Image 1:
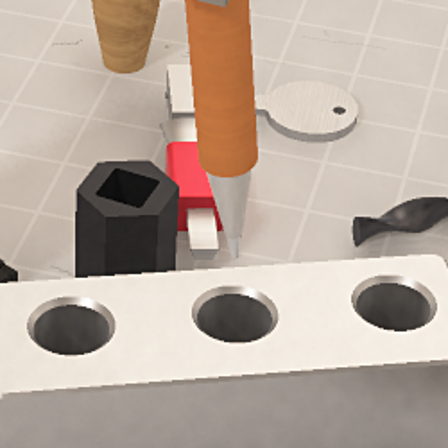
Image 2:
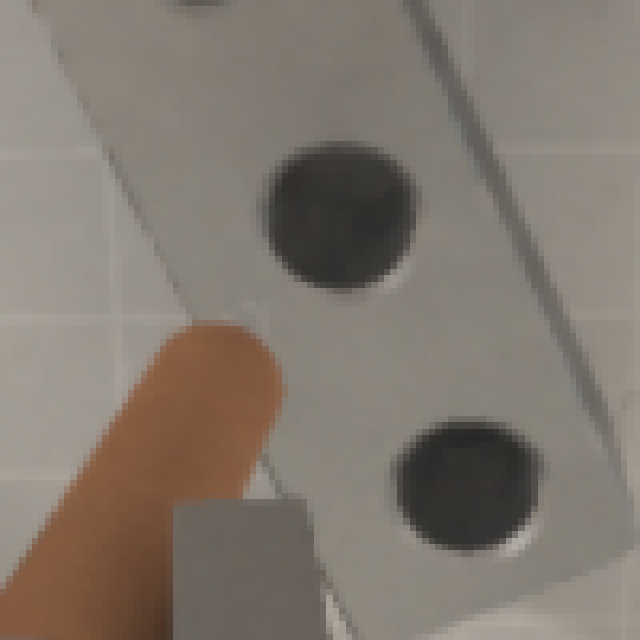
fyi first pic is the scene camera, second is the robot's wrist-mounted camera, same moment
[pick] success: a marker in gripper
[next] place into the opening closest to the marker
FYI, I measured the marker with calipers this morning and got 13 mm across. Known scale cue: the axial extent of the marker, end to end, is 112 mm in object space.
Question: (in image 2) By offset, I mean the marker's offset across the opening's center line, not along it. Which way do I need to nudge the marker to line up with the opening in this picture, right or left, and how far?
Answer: Right, 8.0 mm

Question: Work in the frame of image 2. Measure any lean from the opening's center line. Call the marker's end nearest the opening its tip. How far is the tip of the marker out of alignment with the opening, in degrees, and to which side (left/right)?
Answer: 6 degrees, right

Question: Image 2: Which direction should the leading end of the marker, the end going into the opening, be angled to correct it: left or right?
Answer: left

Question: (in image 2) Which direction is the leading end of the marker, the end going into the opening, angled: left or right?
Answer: right

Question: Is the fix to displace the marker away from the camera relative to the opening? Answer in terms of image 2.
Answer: No

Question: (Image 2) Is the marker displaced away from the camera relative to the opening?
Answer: Yes

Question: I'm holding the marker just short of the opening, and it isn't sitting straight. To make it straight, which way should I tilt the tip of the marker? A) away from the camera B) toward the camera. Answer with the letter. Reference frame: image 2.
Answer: B

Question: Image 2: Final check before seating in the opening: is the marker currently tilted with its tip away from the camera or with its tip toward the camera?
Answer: It is tilted with its tip 4° away from the camera.
